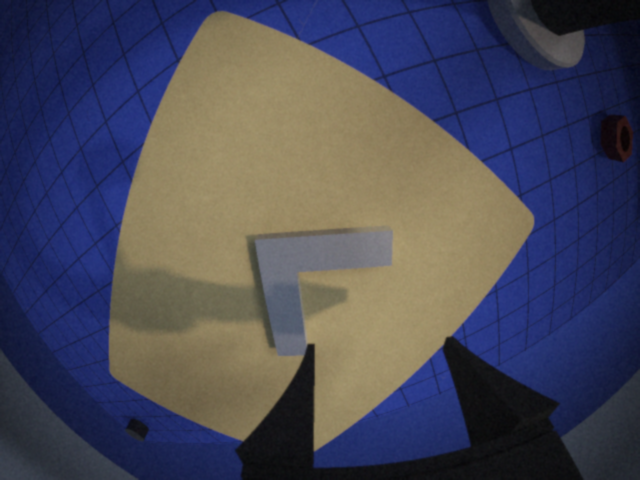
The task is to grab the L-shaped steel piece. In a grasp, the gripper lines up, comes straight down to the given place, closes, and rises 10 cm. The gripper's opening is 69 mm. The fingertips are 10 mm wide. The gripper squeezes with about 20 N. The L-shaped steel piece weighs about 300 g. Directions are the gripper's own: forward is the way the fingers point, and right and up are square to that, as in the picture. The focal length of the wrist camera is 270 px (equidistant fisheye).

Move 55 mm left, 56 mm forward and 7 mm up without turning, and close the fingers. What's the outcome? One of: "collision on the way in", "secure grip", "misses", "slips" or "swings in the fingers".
secure grip

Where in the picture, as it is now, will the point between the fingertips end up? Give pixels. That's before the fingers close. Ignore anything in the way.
(285, 281)

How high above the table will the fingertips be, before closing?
5 mm

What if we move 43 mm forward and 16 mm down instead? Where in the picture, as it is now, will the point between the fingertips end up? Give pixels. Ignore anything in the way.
(368, 321)

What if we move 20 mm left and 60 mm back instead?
(356, 459)

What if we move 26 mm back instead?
(393, 387)

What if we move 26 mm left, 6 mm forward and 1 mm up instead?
(330, 340)
